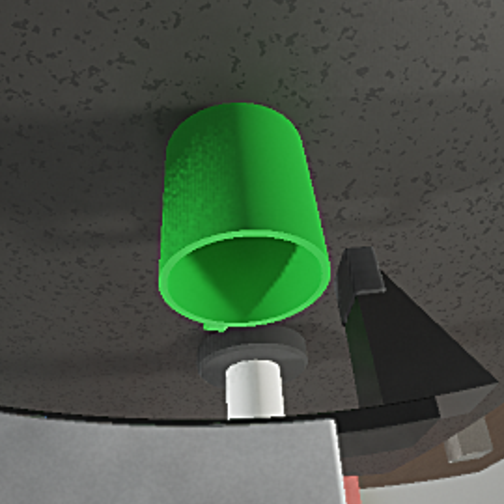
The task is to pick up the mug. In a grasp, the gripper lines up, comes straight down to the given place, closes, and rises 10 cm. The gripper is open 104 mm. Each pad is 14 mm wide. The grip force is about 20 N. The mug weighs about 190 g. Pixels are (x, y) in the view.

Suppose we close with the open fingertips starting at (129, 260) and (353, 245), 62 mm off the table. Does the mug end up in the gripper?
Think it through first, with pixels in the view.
Way in: clear.
The fingers overlap it by 20 mm from their tips.
Width at the pads: 72 mm
Once gripped, the pads press on it head-on.
Weight: about 190 g
Center of mass: (235, 214), 0 mm horizontally from the middle of where it's gripped
The pads can hold that.
Answer: Yes
